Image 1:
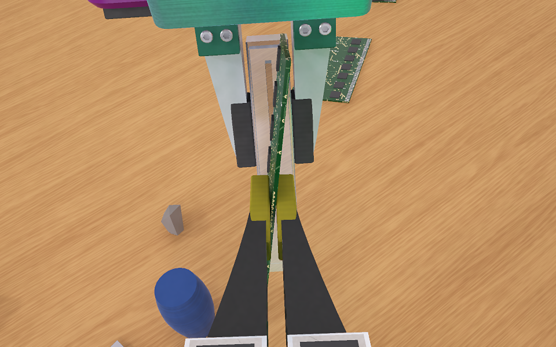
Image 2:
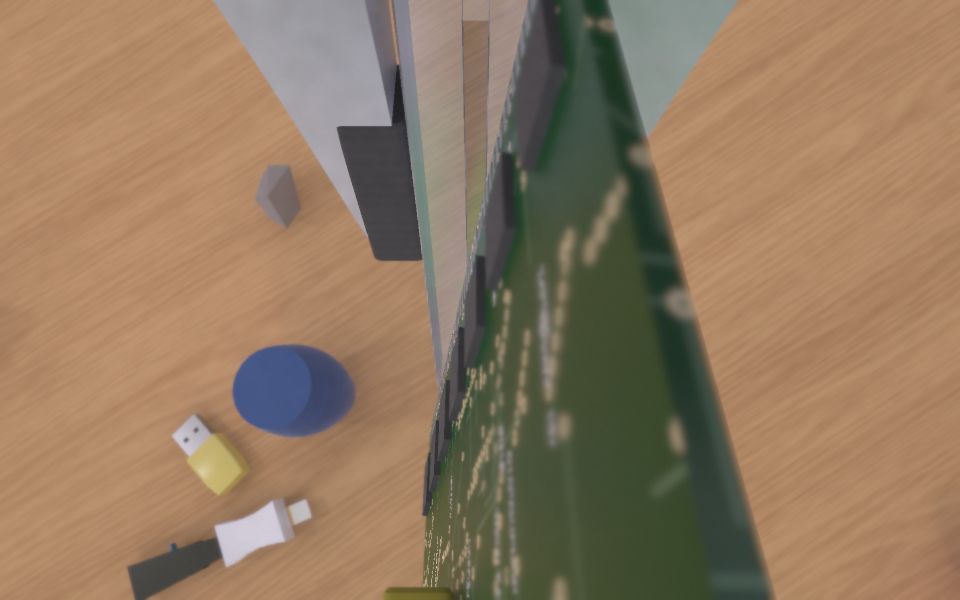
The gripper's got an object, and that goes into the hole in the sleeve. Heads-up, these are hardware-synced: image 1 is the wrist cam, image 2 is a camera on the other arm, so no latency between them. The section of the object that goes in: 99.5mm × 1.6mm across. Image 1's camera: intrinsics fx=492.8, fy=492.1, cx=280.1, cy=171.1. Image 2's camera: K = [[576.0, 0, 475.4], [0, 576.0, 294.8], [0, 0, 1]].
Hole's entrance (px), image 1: [275, 171]
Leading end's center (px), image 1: [271, 147]
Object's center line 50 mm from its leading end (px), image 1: [273, 198]
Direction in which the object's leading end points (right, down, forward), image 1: [-0.03, -0.40, 0.92]
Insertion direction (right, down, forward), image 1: [-0.03, -0.42, 0.91]
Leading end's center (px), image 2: [468, 286]
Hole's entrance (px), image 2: [475, 311]
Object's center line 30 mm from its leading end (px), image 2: [466, 499]
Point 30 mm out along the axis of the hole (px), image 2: [475, 493]
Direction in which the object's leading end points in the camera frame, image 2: [0.00, -0.80, 0.60]
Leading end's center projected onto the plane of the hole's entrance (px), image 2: [468, 259]
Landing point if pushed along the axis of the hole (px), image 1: [271, 143]
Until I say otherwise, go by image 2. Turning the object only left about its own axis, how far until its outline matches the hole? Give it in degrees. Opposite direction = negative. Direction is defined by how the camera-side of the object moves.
9
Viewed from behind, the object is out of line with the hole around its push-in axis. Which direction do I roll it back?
Counterclockwise
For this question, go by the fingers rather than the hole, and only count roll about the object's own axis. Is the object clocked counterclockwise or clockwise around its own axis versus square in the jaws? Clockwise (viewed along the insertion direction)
Clockwise
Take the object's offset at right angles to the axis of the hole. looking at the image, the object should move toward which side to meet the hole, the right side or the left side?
the right side
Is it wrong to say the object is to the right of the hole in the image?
Yes
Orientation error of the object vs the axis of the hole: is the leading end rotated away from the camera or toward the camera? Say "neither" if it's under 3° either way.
neither
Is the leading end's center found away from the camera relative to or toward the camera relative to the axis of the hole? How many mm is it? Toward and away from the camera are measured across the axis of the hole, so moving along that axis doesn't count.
Toward, 13.8 mm
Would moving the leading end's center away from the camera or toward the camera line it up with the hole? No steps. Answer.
Away
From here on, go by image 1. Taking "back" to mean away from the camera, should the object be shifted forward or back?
back
